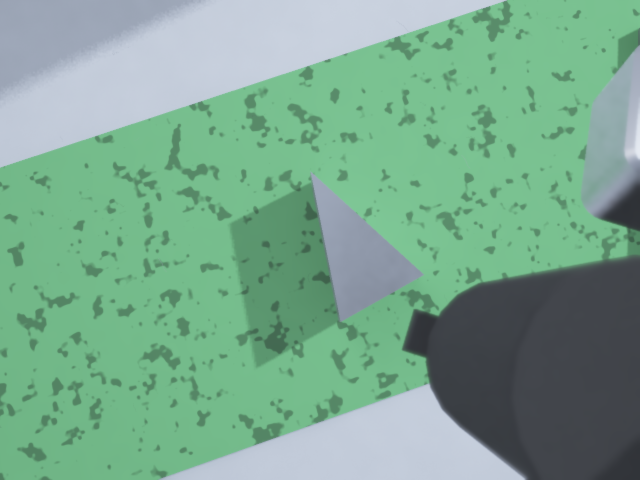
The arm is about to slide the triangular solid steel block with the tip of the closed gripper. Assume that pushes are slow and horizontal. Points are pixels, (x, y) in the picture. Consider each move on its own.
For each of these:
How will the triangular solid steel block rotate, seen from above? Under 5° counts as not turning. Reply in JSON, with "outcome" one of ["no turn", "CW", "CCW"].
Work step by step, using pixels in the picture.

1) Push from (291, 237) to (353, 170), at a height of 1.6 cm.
Center of mass: (356, 257)
Looking along the push, its line passes 3.7 cm left of the center of mass.
Pushing on the left turns it clockwise.
Answer: {"outcome": "CW"}

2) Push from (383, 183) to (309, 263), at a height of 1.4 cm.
Center of mass: (356, 257)
Looking along the push, its line passes 1.8 cm right of the center of mass.
Pushing on the right turns it counterclockwise.
Answer: {"outcome": "CCW"}

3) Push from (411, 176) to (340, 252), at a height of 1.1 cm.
Center of mass: (356, 257)
Looking along the push, its line passes 0.9 cm right of the center of mass.
Pushing on the right turns it counterclockwise.
Answer: {"outcome": "CCW"}

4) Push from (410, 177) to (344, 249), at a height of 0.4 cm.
Center of mass: (356, 257)
Looking along the push, its line passes 0.9 cm right of the center of mass.
Pushing on the right turns it counterclockwise.
Answer: {"outcome": "CCW"}

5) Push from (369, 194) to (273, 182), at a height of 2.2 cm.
Center of mass: (356, 257)
Looking along the push, its line passes 3.7 cm right of the center of mass.
Pushing on the right turns it counterclockwise.
Answer: {"outcome": "CCW"}
